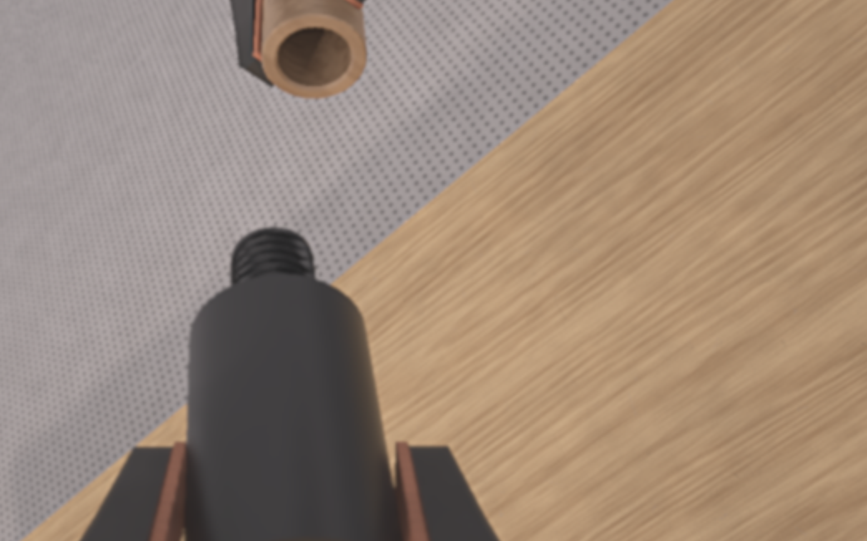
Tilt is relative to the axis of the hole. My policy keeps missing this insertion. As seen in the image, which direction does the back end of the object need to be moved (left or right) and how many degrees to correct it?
Left, 4 degrees
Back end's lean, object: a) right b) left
a
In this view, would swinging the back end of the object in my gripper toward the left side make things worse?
No
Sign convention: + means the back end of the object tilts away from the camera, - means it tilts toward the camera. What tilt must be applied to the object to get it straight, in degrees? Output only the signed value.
+10
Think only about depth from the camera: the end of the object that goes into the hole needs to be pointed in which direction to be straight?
Toward the camera
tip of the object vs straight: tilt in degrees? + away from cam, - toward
+10°
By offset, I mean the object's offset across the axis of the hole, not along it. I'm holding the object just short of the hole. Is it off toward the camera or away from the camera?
It's off away from the camera.
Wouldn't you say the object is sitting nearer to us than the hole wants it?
No
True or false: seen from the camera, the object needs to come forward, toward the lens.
True
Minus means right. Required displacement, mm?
-8.8 mm
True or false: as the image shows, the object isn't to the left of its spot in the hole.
False
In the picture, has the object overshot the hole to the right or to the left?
It has overshot to the left.
